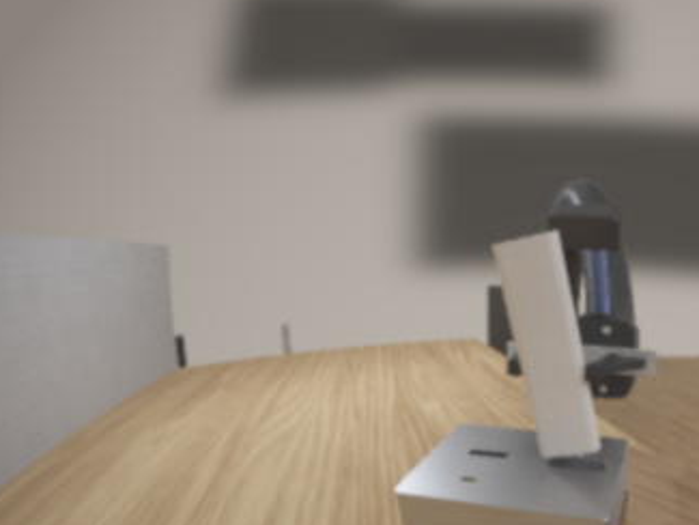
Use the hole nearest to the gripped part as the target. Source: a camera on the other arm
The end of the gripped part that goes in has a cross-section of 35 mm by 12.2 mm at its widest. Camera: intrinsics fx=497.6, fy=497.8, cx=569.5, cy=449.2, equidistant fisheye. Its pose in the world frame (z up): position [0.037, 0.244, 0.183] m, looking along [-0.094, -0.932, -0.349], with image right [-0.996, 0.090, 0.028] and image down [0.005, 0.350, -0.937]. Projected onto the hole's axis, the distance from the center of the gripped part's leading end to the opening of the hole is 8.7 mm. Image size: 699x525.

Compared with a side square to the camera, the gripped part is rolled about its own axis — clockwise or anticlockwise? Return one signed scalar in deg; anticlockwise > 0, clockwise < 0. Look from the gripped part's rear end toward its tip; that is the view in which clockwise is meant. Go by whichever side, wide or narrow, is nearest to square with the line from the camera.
-16
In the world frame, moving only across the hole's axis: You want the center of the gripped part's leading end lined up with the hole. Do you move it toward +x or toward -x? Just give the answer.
-x
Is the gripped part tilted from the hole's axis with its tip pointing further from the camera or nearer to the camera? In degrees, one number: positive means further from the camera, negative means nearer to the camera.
-2
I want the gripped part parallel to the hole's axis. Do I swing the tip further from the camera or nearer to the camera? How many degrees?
further, 2 degrees
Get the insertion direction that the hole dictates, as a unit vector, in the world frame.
[-0.03, -0.10, -0.99]
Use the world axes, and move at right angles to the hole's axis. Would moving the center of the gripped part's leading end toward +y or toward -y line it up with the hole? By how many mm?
Unclear from this view: somewhere between 7.0 mm -y and 5.0 mm +y. A closer look or another angle would help.
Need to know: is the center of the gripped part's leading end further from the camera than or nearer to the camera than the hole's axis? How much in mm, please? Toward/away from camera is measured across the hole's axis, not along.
Can't tell exactly from this view: probably between 9.0 mm nearer and 3.0 mm further. A closer look or another angle would help.
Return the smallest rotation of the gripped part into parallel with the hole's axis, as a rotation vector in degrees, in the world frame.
[-3, -11, 1]
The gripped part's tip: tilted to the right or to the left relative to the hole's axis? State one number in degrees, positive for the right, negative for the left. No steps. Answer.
12
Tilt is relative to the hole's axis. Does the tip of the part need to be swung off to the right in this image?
No.
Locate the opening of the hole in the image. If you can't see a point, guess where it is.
(576, 463)
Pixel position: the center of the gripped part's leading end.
(570, 450)
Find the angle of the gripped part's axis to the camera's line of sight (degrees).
67 degrees
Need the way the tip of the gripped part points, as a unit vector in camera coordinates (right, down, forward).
[0.20, 0.90, 0.40]
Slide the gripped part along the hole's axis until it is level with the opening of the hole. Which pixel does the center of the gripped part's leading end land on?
(570, 463)
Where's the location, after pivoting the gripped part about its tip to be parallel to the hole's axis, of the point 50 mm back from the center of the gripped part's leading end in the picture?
(571, 368)
